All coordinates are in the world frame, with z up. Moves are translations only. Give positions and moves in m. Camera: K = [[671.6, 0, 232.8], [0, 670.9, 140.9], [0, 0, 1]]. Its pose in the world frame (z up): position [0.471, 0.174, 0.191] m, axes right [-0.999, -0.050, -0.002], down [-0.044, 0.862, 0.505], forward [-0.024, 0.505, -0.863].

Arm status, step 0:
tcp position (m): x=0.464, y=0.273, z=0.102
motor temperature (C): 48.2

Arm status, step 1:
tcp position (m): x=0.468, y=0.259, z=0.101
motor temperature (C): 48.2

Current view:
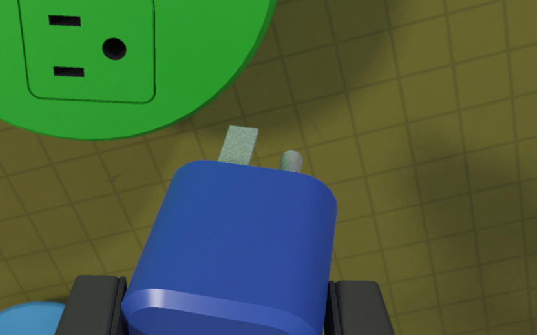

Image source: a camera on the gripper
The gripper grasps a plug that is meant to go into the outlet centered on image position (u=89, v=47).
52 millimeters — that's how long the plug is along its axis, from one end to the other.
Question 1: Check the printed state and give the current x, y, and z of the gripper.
x=0.468, y=0.259, z=0.101
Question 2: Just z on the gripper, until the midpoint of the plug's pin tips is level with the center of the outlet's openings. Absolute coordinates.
x=0.468, y=0.259, z=0.084
